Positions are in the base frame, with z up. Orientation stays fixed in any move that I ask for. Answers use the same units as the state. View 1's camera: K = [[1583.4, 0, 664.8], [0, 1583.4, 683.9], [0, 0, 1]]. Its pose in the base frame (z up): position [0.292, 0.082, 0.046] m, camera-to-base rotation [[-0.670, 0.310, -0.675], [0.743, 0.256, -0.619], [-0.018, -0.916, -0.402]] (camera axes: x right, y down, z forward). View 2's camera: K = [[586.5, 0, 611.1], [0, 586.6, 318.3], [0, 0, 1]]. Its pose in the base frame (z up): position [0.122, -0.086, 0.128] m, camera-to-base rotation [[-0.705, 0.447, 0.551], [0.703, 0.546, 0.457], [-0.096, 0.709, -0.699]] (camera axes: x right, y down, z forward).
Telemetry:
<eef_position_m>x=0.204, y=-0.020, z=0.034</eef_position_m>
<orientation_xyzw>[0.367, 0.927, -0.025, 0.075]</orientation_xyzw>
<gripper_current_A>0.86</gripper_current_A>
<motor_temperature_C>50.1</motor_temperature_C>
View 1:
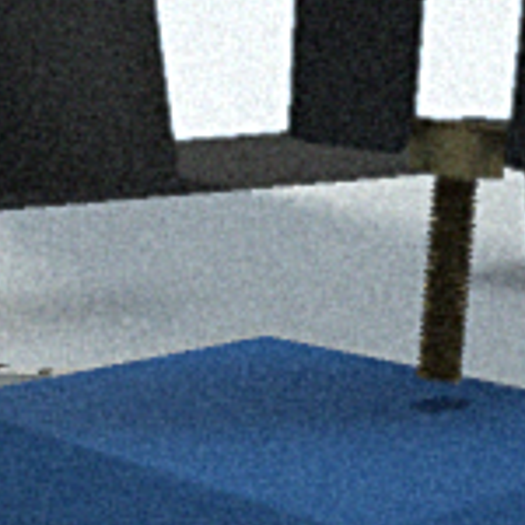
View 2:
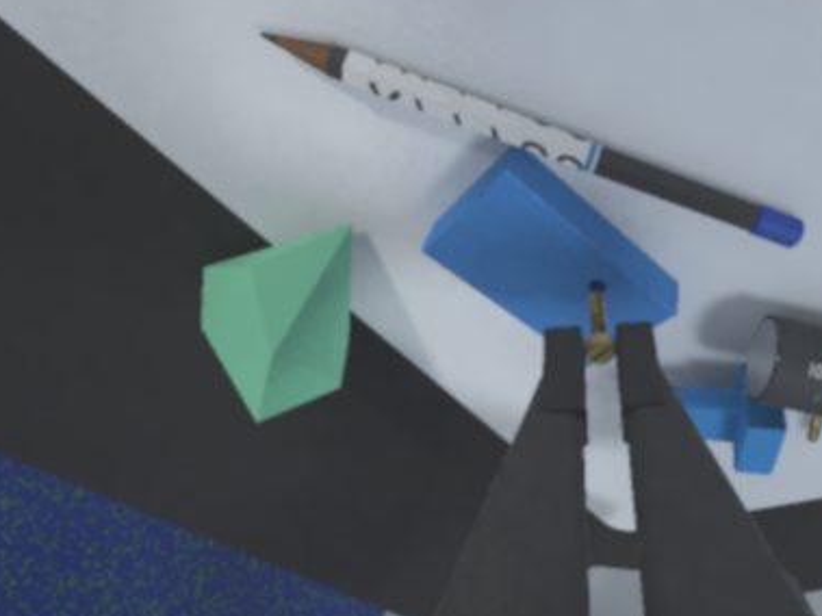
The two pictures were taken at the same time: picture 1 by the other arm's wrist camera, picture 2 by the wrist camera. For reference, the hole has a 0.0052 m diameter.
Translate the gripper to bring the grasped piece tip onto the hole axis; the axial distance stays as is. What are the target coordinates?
x=0.203, y=-0.021, z=0.034
